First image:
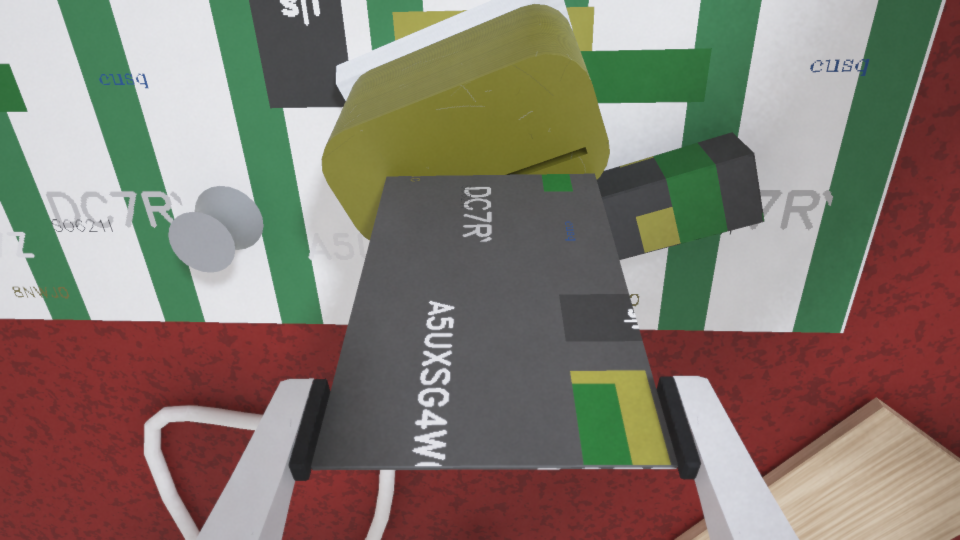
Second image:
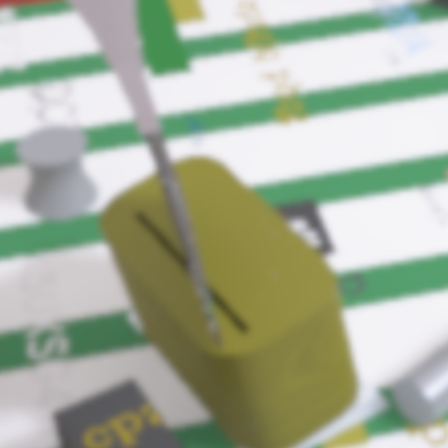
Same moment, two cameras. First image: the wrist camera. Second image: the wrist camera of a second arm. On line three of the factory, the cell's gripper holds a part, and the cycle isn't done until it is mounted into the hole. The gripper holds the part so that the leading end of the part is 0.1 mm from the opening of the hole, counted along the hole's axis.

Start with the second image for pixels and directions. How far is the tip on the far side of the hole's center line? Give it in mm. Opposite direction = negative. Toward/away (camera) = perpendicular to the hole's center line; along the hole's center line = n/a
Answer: -1.6
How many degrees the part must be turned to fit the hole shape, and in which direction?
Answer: 21° counterclockwise
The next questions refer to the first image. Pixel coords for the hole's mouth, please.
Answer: [485, 185]
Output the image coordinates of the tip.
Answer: [490, 176]
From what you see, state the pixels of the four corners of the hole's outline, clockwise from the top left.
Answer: [391, 214], [584, 147], [586, 154], [394, 220]
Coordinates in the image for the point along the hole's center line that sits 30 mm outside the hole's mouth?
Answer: [484, 254]
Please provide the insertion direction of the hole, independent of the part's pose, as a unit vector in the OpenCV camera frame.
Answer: [0.01, -0.62, 0.78]
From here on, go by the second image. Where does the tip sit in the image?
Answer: [200, 269]
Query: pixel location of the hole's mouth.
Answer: [189, 268]
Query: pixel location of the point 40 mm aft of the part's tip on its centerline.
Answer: [159, 149]
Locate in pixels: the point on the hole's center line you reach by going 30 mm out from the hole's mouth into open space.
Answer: [158, 181]
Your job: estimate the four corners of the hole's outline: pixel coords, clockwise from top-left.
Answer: [134, 215], [141, 211], [249, 329], [242, 333]
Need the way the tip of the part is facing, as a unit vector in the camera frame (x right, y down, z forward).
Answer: [0.21, 0.67, 0.71]
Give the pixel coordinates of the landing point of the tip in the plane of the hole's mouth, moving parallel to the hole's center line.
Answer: [200, 269]
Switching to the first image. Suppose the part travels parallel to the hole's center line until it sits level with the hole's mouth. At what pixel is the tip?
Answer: [490, 175]
